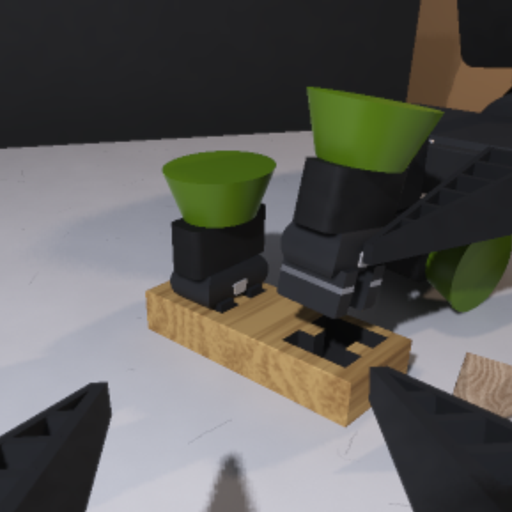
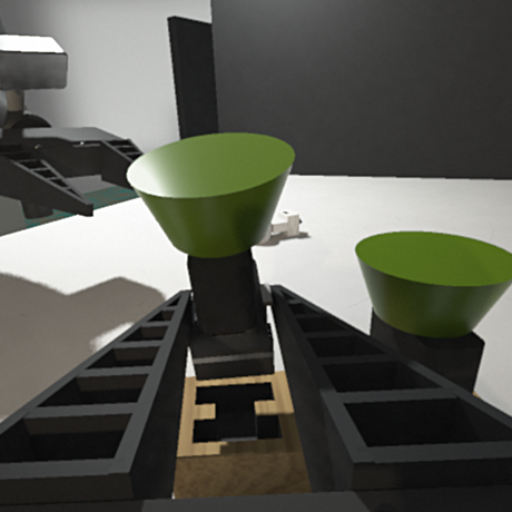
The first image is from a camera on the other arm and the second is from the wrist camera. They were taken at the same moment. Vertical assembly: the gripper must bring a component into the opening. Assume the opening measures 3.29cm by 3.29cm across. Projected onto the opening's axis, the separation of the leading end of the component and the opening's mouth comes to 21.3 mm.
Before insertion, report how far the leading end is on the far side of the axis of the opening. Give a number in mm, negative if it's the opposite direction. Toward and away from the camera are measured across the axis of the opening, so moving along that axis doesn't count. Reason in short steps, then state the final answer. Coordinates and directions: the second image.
The second image: leading end at x=233, y=351, opening at x=235, y=409
The first image: leading end at x=325, y=301, opening at x=335, y=338
Let g be the gap along the axis, d the offset away from the second image's camera, and s the offset to the right in the second image
s ≈ 1.1 mm
In the second image it looks 22.0 mm out along the axis: 0.75 g + 0.66 d = 22.0
In the first image it looks 14.8 mm out along the axis: 0.87 g - 0.43 d + 0.26 s = 14.8
Solving: g = 21.2 mm, d = 9.2 mm
Answer: 9.2
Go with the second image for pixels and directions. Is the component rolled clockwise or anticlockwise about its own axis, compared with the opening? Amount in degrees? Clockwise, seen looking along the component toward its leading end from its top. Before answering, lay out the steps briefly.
Across its leading end, its midline runs from x=199, y=354 to x=268, y=348
Matched to the opening, that would run from x=199, y=355 to x=268, y=348
So it's rolled about 0°
Answer: 0°
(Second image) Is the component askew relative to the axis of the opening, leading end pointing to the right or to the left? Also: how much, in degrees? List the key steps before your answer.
Leading end at x=233, y=351
50 mm back along its center line: x=220, y=240
If it were straight, that would be at x=225, y=228
The difference has a component of 6.1 px to the left
At about 3.0 px/mm, that's 6.1 / 3.0 = 2.0 mm
Its top leans asin(2.0 / 50) = 2° that way, so its leading end points to the right
Answer: right, 2°
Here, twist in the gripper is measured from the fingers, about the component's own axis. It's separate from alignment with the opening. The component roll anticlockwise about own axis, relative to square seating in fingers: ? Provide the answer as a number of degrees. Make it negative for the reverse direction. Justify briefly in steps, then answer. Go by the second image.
Across its leading end, its midline runs from x=199, y=354 to x=268, y=348
Square in the fingers, that would run from x=199, y=354 to x=268, y=348
So it's rolled about 0°
Answer: 0
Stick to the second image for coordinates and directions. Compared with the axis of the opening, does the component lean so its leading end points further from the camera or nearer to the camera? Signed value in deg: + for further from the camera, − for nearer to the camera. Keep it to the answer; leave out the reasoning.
12
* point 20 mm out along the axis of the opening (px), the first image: x=339, y=297
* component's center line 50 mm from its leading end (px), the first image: x=356, y=175
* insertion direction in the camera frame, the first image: [0.01, 0.82, 0.57]
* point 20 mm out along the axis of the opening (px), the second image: x=232, y=368
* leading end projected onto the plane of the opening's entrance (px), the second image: x=236, y=394
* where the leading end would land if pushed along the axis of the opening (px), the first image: x=320, y=346
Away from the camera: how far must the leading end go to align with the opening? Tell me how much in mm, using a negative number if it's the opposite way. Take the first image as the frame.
7.1
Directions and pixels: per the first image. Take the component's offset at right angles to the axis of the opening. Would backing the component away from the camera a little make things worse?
No
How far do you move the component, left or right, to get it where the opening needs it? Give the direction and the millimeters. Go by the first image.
5.8 mm right
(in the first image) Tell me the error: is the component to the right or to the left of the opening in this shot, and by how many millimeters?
To the left, 5.8 millimeters
